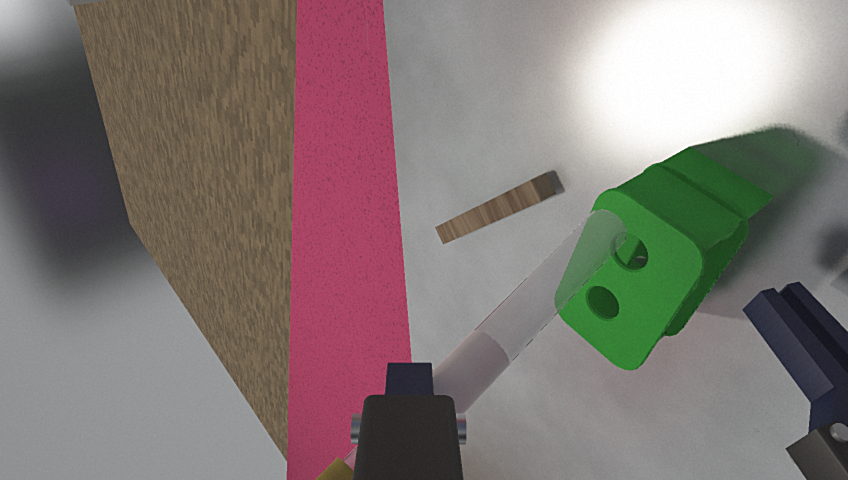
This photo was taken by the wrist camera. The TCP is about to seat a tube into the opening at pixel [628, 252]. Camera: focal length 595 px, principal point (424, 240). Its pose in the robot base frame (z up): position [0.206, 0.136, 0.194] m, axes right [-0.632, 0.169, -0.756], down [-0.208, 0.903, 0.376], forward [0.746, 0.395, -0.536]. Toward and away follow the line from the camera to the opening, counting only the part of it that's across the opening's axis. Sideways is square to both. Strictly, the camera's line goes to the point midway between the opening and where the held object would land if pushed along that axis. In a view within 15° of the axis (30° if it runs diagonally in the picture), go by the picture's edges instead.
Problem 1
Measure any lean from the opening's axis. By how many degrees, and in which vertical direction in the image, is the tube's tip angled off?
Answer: 11° up

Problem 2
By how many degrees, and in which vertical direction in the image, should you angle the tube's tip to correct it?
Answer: 11° down

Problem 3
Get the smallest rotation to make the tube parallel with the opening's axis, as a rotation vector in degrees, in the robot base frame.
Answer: [15, 0, 0]

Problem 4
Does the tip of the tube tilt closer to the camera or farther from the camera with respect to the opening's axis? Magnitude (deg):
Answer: 10° closer

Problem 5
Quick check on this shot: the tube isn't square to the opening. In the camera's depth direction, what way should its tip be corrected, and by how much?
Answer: Away from the camera, 10°

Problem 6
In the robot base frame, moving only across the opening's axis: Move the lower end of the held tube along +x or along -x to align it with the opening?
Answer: +x

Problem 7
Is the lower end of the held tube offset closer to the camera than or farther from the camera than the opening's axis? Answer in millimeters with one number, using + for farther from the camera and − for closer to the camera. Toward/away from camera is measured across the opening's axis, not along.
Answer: -15

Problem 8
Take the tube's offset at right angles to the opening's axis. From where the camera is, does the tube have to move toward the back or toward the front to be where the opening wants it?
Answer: back

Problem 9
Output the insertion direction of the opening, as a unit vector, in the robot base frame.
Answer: [0.00, 0.00, -1.00]

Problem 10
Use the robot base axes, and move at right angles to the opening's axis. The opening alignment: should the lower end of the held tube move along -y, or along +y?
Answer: +y
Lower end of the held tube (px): (609, 225)
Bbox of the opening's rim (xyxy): [611, 233, 647, 270]
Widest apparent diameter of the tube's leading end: 39 px
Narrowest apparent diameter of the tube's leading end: 24 px
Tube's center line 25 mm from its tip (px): (555, 280)
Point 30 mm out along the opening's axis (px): (569, 292)
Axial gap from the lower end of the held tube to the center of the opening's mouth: 17 mm
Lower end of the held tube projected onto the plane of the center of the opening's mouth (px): (642, 204)
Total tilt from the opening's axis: 15°
